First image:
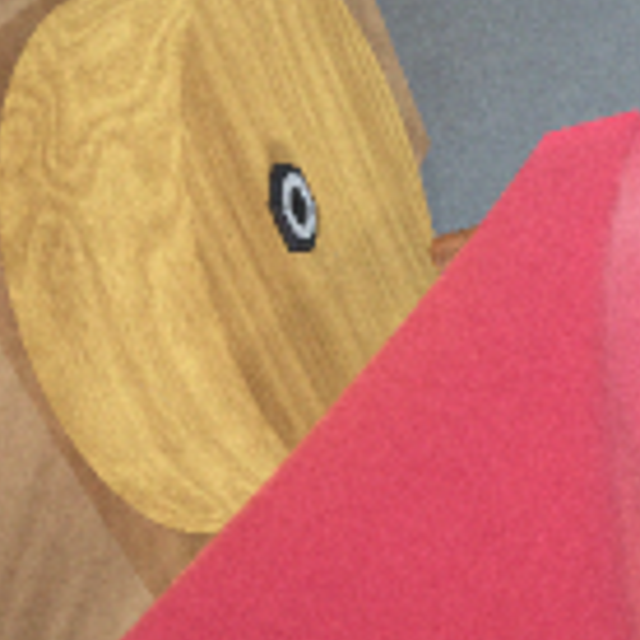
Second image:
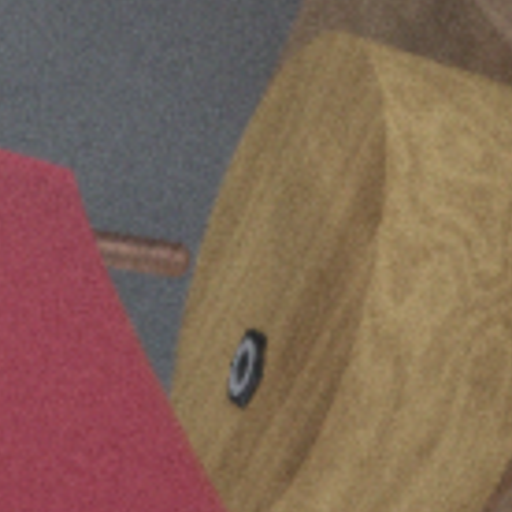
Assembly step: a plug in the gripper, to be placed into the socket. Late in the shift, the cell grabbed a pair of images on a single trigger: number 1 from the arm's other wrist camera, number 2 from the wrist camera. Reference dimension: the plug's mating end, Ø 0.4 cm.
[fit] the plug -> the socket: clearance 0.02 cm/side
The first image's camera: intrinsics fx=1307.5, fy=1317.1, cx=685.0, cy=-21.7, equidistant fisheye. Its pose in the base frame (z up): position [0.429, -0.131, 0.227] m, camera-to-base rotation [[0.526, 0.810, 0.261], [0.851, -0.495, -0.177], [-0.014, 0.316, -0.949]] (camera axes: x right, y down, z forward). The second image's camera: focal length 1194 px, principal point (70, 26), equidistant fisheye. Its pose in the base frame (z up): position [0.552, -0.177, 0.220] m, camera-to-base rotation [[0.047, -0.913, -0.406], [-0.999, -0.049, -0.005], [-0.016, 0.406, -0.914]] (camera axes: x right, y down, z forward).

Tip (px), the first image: (436, 255)
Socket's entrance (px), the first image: (298, 206)
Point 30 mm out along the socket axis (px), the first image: (568, 138)
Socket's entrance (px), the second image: (242, 367)
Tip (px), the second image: (185, 261)
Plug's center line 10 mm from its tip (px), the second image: (101, 247)
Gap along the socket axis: 11 mm
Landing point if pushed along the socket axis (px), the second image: (274, 284)
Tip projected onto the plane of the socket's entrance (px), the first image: (343, 276)
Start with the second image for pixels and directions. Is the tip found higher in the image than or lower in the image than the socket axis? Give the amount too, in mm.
10 mm higher
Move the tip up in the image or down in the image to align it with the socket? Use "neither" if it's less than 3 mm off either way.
Down
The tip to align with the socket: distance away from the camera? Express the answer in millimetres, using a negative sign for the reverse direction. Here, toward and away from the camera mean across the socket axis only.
4
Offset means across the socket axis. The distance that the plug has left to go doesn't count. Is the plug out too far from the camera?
No
